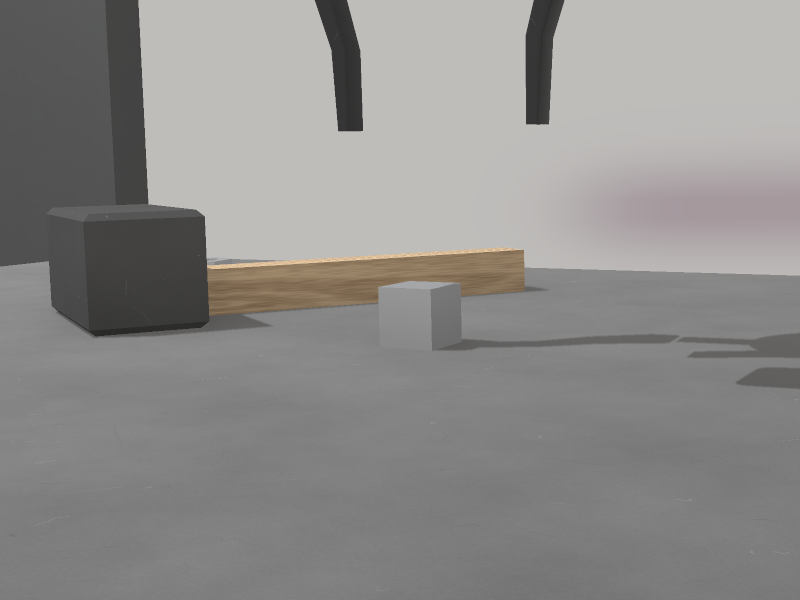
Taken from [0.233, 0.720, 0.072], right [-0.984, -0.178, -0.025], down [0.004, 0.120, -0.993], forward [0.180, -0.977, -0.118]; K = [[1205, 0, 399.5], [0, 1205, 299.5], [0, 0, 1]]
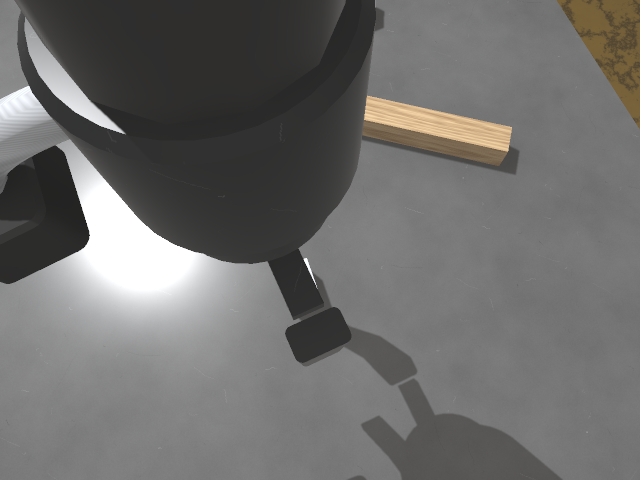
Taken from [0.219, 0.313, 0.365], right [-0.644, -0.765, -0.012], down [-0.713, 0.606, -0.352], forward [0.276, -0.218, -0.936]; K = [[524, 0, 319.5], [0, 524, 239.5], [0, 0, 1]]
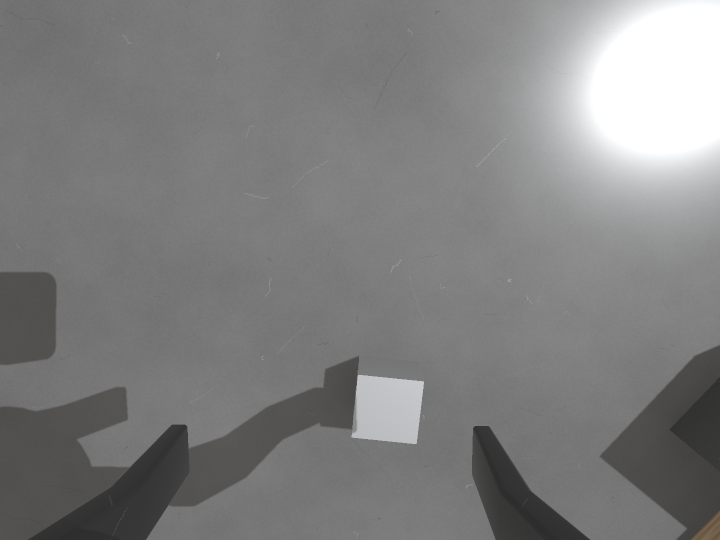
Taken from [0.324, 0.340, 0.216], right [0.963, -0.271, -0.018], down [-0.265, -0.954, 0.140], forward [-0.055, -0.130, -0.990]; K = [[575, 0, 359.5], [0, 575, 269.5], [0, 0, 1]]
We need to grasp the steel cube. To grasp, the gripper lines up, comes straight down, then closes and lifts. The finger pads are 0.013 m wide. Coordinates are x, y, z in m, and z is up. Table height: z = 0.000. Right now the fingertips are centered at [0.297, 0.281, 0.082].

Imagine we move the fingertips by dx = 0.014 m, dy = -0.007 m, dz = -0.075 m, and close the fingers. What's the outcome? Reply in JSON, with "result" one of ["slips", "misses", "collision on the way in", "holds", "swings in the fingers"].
{"result": "holds"}

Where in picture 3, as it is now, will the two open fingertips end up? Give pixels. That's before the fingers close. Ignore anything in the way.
[290, 367] and [477, 368]

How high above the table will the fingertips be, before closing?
0.008 m

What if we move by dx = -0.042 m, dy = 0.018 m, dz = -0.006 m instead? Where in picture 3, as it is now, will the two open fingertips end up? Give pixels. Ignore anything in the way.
[22, 415] and [292, 416]

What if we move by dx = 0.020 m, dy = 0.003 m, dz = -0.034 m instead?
[282, 372] and [514, 373]

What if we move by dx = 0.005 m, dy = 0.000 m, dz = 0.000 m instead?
[207, 445] and [491, 446]

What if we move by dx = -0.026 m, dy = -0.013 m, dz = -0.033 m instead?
[153, 460] and [379, 461]

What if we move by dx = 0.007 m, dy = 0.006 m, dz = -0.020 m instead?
[228, 390] and [479, 391]

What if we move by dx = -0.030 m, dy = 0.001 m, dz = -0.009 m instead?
[91, 457] and [355, 459]

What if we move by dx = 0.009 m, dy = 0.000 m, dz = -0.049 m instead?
[261, 376] and [473, 377]
